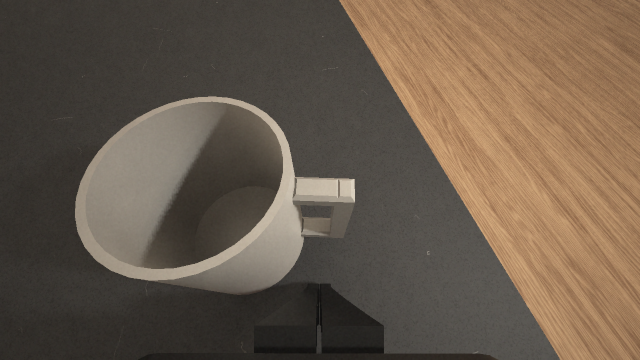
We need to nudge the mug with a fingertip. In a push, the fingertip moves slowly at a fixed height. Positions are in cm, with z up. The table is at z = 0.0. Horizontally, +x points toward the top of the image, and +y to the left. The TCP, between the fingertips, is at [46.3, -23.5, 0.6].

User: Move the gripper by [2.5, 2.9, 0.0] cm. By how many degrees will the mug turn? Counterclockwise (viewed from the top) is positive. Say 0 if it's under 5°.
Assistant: 0

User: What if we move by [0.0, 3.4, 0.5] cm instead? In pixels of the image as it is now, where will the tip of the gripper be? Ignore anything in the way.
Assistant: [265, 291]

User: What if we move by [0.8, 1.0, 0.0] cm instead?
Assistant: [304, 278]
